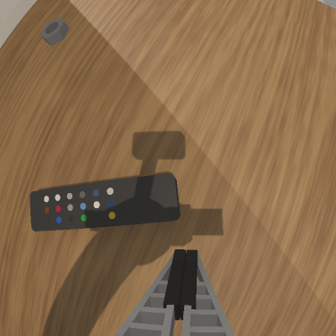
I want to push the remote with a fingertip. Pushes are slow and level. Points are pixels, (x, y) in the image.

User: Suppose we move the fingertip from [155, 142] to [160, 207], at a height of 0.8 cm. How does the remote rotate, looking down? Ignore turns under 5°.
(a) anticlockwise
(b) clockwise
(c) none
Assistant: b

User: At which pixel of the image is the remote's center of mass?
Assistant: [96, 205]

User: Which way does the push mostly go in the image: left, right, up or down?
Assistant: down
